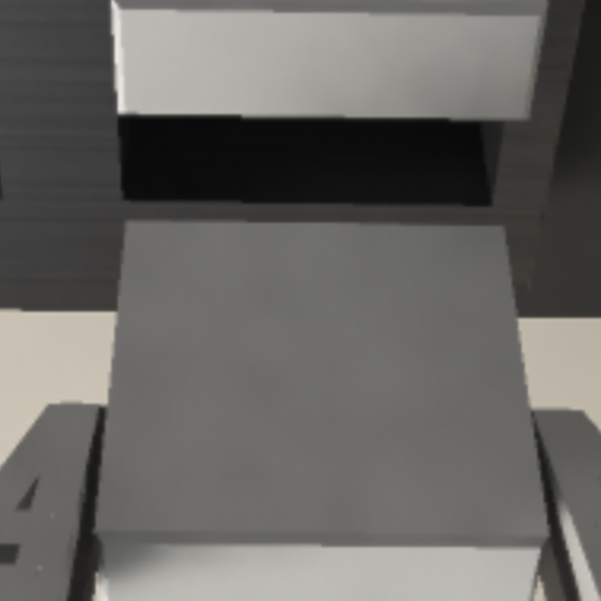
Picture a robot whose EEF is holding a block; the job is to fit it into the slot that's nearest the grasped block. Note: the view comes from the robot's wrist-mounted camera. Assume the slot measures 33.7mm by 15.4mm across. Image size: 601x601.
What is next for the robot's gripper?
It's lined up and straight, so push it straight in.
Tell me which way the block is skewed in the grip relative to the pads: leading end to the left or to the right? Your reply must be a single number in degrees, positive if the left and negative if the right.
0.0
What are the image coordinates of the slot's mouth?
(310, 145)
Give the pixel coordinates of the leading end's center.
(312, 263)
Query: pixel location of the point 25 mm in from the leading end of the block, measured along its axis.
(318, 569)
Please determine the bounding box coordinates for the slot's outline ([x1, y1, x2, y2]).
[115, 80, 510, 206]
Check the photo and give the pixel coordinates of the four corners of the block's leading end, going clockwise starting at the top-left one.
(134, 220), (494, 225), (481, 304), (138, 300)
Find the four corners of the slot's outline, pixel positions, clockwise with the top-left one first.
(115, 80), (510, 86), (491, 206), (122, 201)
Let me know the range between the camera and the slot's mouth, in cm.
13.6 cm
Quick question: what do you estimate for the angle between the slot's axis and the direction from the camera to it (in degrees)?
47.9°
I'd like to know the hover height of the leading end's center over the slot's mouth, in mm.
13.8 mm
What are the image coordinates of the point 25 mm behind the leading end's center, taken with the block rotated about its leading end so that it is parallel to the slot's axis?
(318, 569)
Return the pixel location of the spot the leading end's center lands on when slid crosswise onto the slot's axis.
(313, 274)
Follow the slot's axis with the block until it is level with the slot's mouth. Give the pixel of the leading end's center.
(309, 134)
